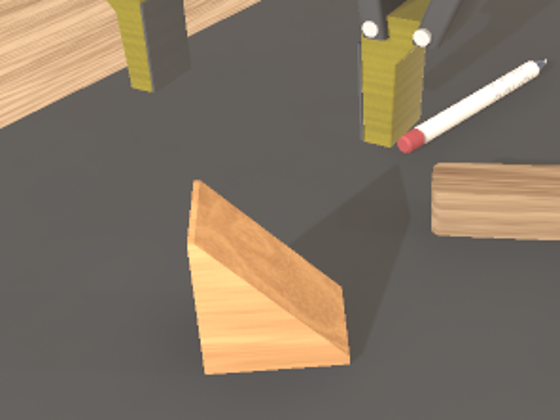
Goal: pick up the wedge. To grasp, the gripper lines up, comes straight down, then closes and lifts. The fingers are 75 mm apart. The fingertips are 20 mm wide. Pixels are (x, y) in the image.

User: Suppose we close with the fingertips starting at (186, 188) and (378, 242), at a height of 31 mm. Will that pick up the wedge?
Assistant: No
